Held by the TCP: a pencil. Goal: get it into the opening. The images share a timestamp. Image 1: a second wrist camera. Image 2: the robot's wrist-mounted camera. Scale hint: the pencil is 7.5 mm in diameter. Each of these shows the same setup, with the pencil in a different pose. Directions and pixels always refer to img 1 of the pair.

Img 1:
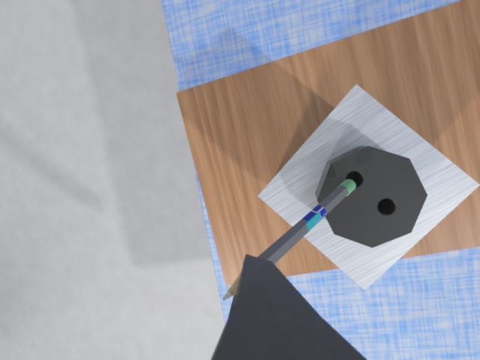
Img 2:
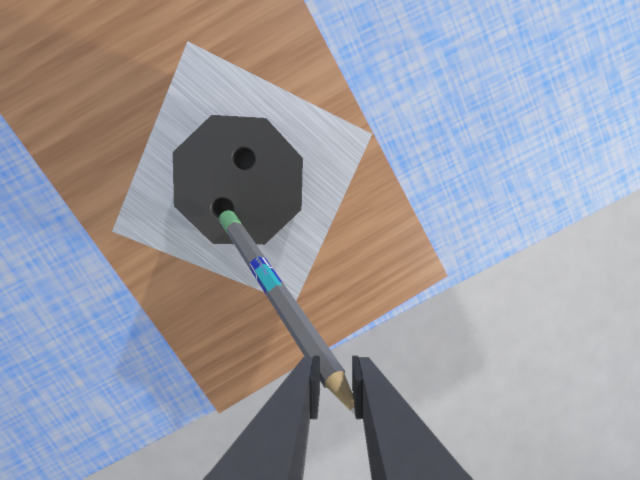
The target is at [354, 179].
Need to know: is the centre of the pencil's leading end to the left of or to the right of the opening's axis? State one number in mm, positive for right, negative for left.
-3.8
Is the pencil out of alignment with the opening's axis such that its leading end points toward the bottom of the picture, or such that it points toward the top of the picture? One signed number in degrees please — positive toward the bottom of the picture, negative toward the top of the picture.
-16
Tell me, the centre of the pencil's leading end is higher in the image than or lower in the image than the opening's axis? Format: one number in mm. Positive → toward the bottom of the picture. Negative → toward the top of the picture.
2.1
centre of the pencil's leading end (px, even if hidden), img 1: [350, 184]

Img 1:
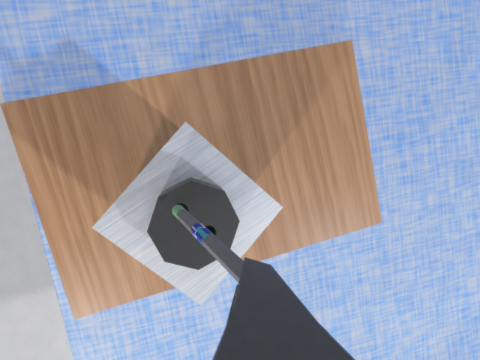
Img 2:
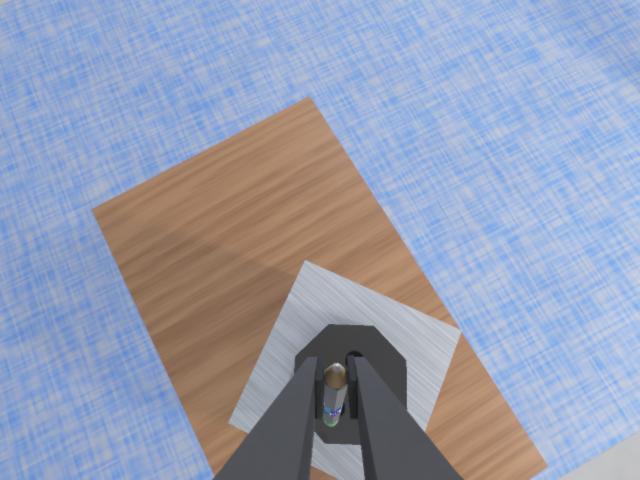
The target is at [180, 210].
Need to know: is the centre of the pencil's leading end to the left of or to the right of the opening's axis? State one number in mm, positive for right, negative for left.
-1.9
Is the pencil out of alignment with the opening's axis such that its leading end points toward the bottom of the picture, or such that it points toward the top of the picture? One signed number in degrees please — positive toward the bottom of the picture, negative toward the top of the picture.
-6
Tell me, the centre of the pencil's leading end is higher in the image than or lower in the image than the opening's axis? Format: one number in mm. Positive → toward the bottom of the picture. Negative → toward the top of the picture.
-2.6
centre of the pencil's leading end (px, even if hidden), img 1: [177, 209]

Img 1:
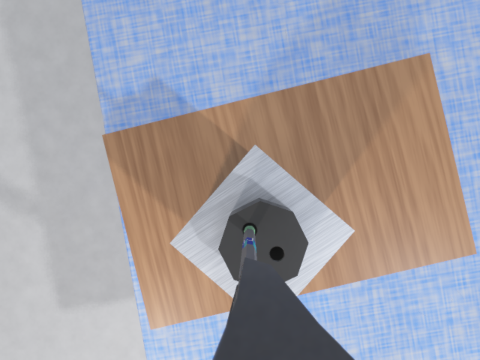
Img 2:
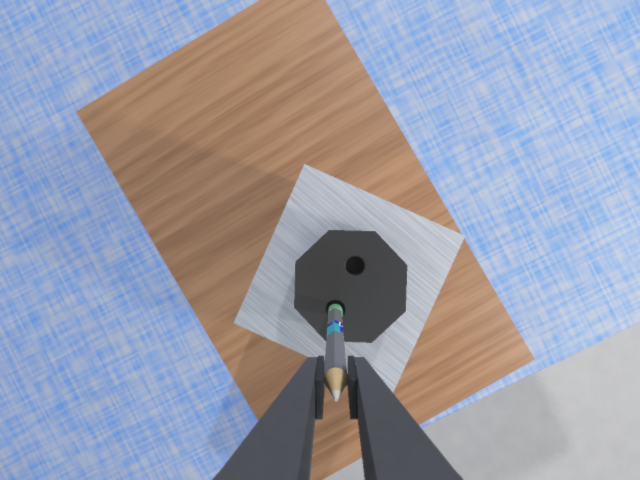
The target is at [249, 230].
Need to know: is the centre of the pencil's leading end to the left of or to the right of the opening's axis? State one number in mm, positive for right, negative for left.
0.0
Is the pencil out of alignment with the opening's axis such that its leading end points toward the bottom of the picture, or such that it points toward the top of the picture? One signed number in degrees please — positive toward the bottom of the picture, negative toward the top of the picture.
0
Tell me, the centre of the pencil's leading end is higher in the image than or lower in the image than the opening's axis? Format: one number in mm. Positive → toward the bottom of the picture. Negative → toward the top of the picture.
0.0
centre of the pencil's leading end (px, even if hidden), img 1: [249, 230]

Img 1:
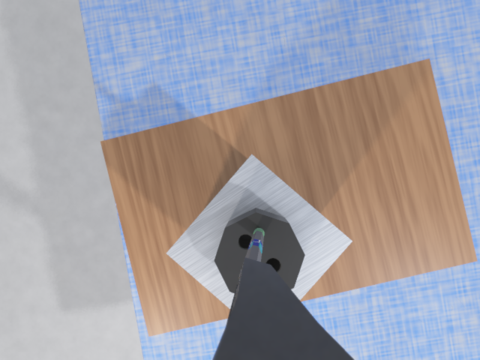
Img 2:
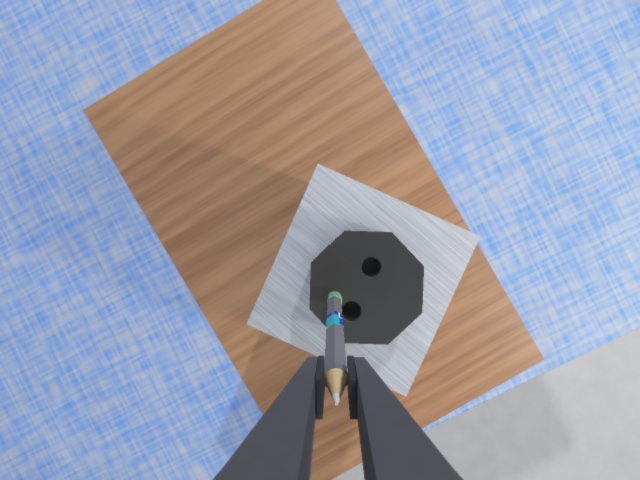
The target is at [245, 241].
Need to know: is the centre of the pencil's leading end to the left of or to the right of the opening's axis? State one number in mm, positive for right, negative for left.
9.5
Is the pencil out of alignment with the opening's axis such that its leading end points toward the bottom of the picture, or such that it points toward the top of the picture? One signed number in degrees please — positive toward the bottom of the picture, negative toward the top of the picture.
1
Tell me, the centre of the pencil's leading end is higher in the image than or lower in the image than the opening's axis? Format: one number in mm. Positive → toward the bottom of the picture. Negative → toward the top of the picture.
-6.3
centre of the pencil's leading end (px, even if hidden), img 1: [259, 233]

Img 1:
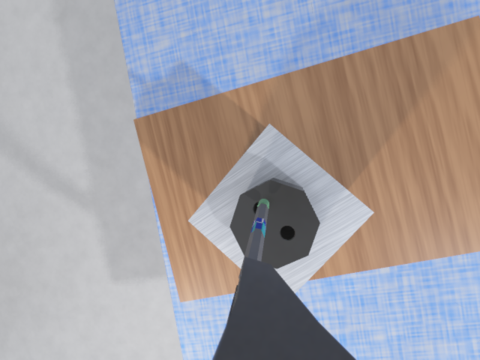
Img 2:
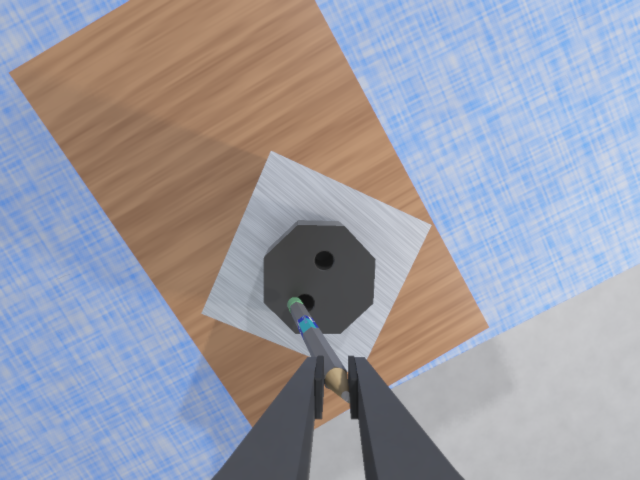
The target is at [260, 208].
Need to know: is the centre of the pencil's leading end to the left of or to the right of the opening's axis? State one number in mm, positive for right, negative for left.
3.2
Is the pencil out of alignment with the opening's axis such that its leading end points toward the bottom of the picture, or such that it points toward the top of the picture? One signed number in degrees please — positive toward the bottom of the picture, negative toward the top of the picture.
-9
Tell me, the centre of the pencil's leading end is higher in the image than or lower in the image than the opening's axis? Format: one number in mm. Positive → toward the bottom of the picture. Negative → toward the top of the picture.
-4.8
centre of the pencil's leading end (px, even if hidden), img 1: [263, 203]
